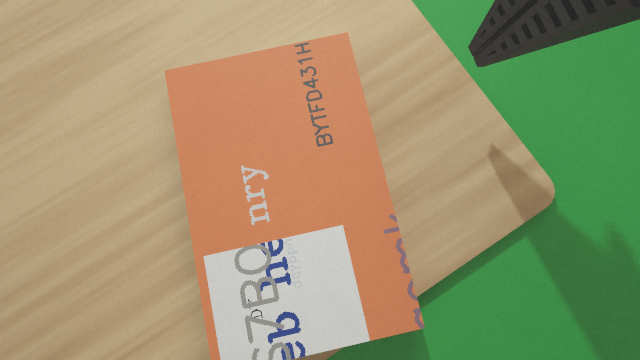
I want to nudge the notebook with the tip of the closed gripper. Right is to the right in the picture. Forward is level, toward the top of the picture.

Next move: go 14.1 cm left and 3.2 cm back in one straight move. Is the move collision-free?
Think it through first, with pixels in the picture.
Path of the gripper's tip: (475, 56) to (129, 131)
Height above the table: 2.0 cm to 2.0 cm
Nothing is in the way.
Answer: Yes.
